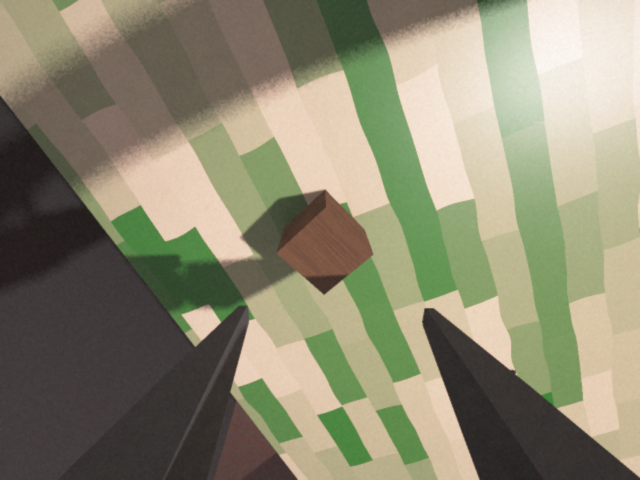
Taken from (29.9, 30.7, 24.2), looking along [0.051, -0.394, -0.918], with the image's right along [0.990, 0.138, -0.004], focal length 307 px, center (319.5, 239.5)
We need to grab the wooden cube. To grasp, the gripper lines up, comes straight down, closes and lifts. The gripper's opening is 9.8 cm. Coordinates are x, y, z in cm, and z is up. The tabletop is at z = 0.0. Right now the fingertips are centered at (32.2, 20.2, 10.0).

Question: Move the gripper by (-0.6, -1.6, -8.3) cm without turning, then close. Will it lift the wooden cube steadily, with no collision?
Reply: No.

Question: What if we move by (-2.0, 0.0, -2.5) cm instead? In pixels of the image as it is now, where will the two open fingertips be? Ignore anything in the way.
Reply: (224, 284) and (379, 286)

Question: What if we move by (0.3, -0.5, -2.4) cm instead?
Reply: (261, 295) and (414, 297)
